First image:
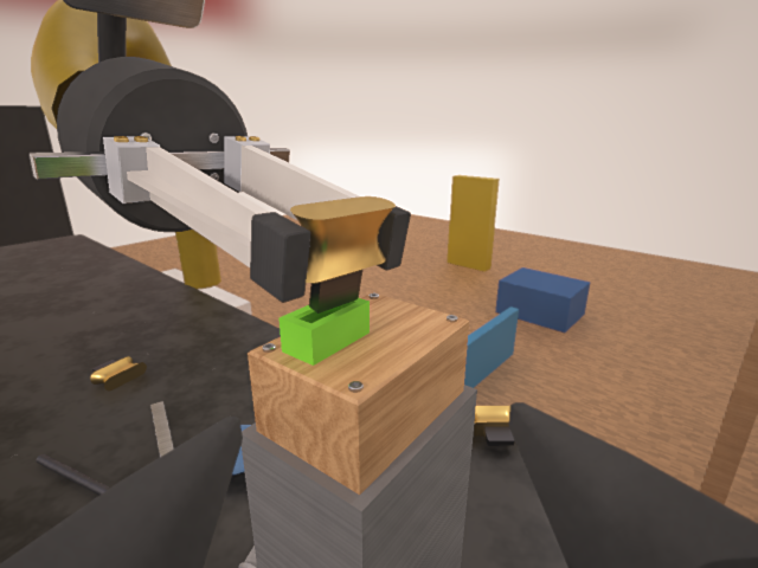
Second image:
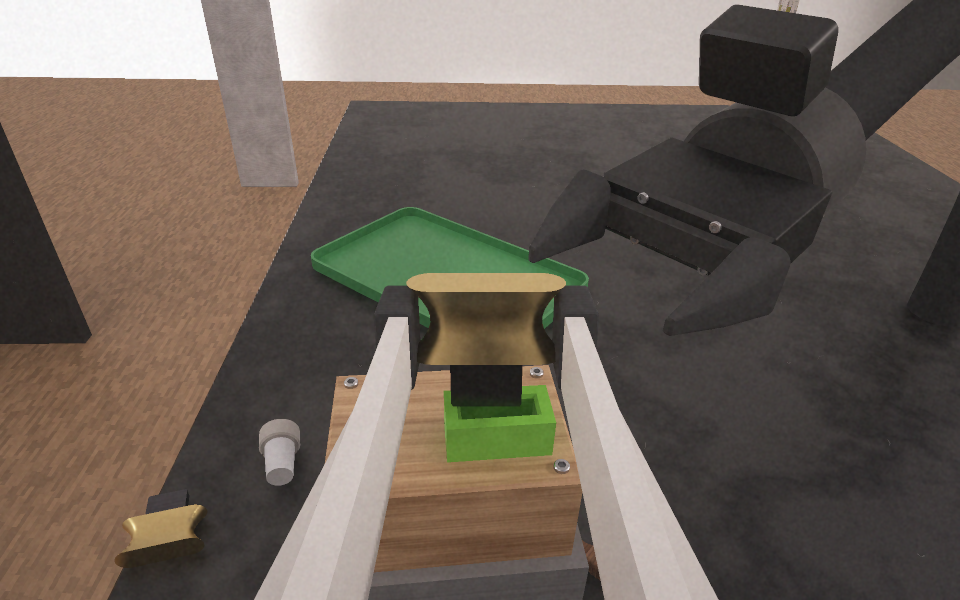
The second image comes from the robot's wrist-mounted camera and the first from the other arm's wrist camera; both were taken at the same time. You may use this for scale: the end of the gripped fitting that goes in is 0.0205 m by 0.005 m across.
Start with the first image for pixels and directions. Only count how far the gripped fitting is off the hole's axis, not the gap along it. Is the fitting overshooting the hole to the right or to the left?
right
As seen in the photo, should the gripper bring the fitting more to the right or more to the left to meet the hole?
It should bring it more to the left.
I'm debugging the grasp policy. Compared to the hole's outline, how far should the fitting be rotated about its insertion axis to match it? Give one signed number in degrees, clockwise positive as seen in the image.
-6°
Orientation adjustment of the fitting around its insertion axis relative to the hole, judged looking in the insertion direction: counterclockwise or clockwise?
counterclockwise
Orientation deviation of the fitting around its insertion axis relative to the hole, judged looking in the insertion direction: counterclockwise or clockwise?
clockwise
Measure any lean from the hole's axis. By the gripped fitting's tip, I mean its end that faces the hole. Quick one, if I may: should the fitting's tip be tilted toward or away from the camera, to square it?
Toward
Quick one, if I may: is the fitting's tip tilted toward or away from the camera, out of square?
Away
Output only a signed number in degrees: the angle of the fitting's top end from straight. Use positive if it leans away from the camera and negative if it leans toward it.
-8
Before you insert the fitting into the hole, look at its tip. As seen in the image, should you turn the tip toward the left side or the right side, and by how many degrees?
The right side, 8 degrees
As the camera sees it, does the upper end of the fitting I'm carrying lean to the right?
Yes
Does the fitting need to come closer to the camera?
Yes.
